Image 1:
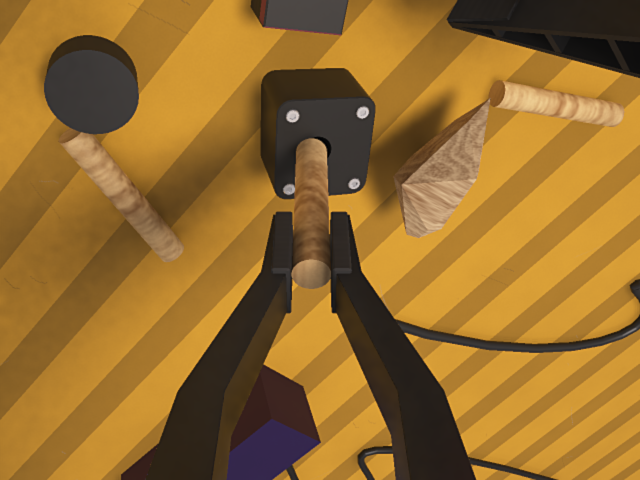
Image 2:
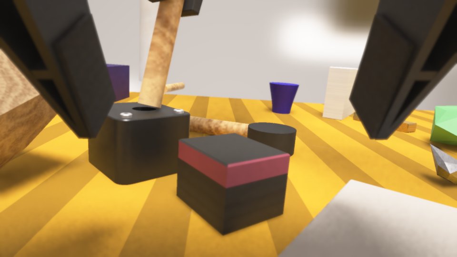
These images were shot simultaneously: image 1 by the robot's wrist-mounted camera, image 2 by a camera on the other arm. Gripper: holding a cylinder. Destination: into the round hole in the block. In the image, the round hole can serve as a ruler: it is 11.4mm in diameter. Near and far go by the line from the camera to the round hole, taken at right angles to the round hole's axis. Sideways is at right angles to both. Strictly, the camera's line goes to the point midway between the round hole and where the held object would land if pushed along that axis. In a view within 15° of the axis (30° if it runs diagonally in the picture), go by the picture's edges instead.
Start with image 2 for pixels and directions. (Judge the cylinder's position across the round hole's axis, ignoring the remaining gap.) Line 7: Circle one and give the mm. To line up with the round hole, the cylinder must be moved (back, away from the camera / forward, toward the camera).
Forward, toward the camera, 0.6 mm

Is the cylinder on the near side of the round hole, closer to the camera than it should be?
No

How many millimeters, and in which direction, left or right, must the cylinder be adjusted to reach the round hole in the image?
2.3 mm, left

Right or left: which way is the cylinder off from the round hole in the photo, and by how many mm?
Right, 2.3 mm

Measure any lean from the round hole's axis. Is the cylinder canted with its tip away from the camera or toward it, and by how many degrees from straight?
Tip toward the camera, 10°

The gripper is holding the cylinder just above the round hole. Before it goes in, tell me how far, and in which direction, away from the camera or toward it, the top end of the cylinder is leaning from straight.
10 degrees, away from the camera

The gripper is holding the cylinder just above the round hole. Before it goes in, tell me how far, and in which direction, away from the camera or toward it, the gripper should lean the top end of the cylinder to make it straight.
10 degrees, toward the camera

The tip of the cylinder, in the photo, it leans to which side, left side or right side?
left

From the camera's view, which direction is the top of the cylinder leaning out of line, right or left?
Right
